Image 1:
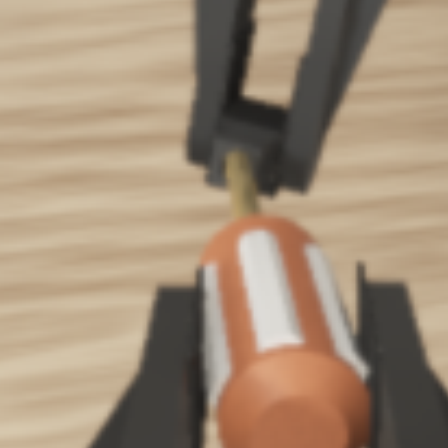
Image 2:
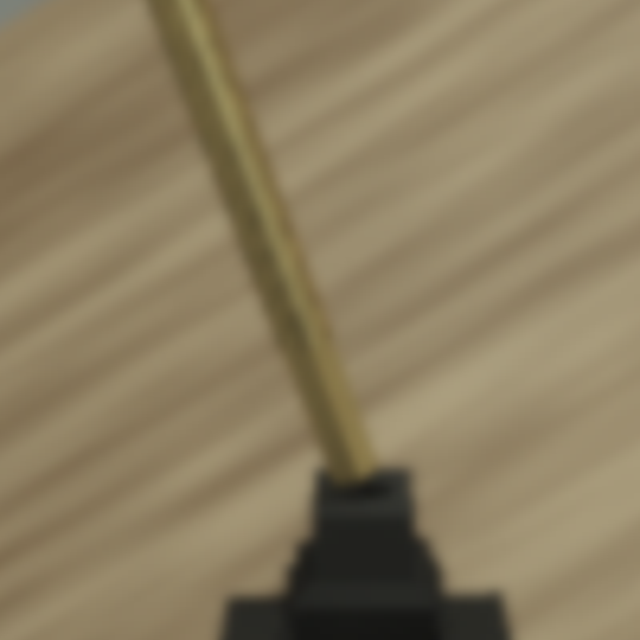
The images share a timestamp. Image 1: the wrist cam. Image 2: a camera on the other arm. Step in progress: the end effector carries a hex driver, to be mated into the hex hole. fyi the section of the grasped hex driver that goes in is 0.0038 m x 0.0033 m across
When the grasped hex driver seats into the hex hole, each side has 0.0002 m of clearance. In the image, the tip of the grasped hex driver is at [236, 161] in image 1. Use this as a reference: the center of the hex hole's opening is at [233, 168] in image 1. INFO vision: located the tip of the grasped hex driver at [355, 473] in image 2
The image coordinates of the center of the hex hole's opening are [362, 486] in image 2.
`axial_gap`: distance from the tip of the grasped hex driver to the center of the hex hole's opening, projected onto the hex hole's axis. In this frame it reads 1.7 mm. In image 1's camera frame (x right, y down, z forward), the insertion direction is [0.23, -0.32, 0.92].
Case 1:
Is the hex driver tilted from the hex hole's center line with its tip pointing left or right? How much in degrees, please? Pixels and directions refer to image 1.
left, 18°

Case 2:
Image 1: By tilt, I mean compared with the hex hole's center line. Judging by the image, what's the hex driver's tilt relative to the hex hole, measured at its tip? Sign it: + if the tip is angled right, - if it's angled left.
-18°

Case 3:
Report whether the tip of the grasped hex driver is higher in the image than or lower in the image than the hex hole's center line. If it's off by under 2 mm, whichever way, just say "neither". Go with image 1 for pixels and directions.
neither

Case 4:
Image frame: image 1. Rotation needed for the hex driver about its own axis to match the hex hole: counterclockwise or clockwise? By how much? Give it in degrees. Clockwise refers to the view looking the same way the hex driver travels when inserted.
Unclear from this view: probably between 27° clockwise and 14° counterclockwise. A closer look or another angle would help.

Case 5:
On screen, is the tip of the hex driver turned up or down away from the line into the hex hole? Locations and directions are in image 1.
up

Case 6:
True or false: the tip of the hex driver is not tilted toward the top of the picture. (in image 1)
False

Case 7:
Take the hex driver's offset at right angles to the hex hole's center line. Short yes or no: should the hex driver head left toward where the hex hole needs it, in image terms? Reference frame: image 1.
Yes
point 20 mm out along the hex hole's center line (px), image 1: [199, 204]
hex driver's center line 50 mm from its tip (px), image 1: [268, 303]
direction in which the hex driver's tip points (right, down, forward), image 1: [-0.08, -0.40, 0.91]
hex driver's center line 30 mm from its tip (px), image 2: [198, 55]
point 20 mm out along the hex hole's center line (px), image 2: [358, 206]
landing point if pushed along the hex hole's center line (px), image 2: [355, 496]
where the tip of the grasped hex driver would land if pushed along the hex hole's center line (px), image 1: [238, 158]
